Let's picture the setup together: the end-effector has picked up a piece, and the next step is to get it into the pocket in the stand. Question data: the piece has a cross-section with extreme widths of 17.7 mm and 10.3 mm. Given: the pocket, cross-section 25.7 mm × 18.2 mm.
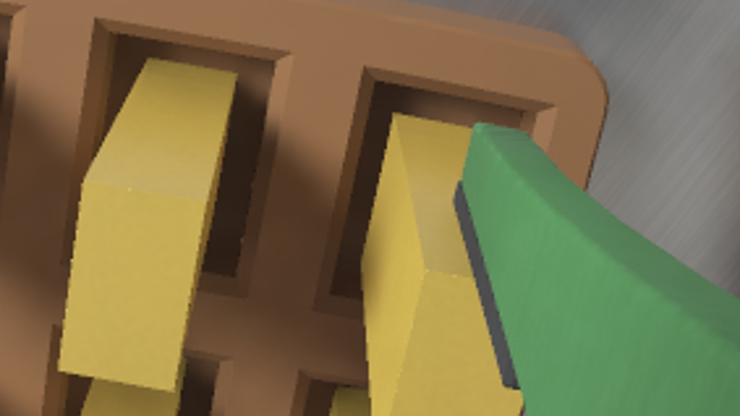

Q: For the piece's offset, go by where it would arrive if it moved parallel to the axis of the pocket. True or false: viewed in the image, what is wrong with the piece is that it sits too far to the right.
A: False
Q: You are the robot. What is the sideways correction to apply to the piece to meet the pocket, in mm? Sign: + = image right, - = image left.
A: +0.8 mm
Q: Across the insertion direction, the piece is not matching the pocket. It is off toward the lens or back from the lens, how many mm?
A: Toward the lens, 1.7 mm.
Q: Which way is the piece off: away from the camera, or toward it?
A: toward
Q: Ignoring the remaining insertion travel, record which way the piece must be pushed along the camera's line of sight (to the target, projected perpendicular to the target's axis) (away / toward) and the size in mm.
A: Away, 1.7 mm
